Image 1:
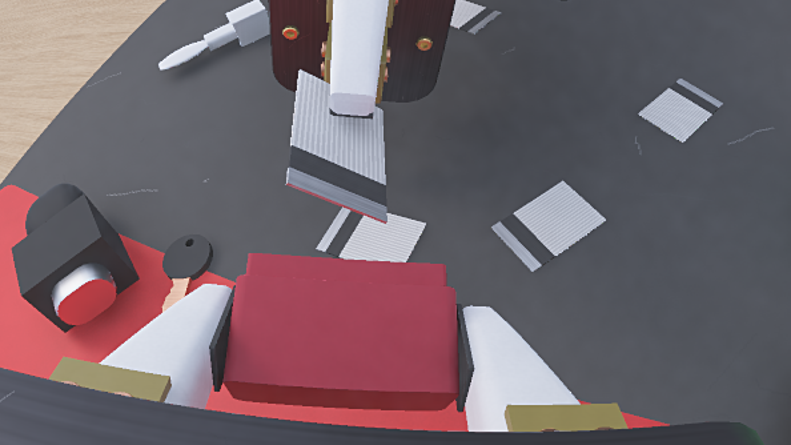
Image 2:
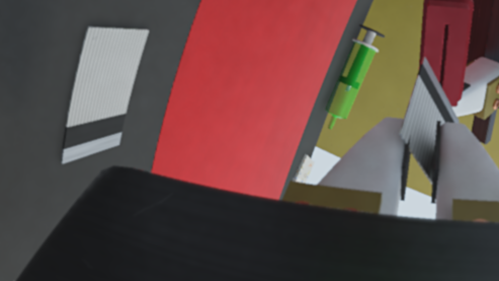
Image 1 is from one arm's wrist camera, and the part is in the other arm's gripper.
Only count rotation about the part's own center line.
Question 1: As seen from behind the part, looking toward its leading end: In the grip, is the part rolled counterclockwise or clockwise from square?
counterclockwise
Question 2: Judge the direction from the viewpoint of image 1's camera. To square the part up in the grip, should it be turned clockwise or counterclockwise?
counterclockwise
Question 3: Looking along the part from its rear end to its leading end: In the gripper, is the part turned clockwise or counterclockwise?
counterclockwise
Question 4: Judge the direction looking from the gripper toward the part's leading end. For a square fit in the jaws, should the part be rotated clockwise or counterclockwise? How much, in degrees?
clockwise, 29.9 degrees
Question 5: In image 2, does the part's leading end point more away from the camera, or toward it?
away
